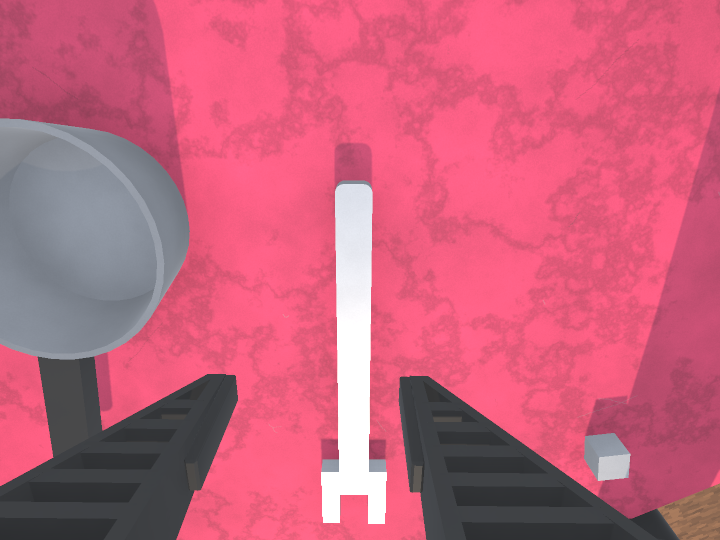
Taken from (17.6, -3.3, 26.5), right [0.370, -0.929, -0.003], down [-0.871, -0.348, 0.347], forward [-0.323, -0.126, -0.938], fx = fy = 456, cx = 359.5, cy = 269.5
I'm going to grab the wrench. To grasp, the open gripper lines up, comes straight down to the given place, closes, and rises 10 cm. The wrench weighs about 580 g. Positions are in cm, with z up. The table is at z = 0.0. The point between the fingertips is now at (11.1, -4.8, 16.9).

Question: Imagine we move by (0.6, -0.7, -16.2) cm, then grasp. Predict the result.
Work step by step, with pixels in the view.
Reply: Open fingertips: (322, 218) and (391, 218)
Their height above the table: 0.7 cm
Way in: clear.
The fingers overlap it by 0.6 cm from their tips.
Width at the pads: 2.0 cm
Once gripped, the pads press on it head-on.
Weight: about 580 g
Center of mass: (353, 388), 11.6 cm horizontally from the middle of where it's gripped
That's more twist than the pads can resist.
Answer: It swings in the fingers, since they grip too far from its center of mass.
